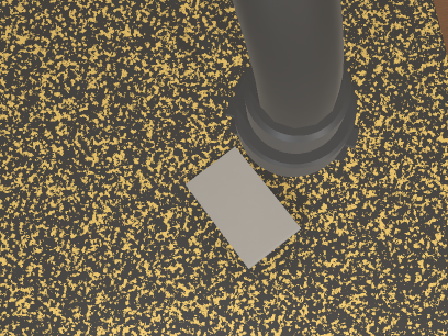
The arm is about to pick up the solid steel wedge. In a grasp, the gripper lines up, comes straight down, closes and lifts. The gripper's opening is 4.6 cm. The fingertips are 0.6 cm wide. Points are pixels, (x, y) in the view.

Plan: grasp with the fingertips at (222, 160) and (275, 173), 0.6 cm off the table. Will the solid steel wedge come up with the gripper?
No
